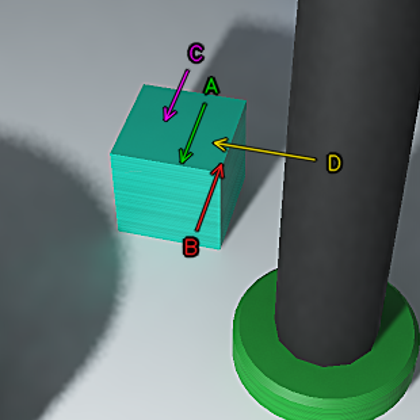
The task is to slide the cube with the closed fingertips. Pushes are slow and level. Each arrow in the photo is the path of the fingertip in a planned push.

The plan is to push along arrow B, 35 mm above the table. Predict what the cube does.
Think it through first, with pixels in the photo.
The push goes from [197, 230] to [221, 165].
In the photo, it goes mostly up.
The center of mass is at [181, 166]. Projected to the push's height, it's at [181, 158].
The push's line passes right of the center of mass.
Pushing up, right of the center of mass, turns it counterclockwise.
Answer: It slides, and turns counterclockwise by about 45° (seen from above).
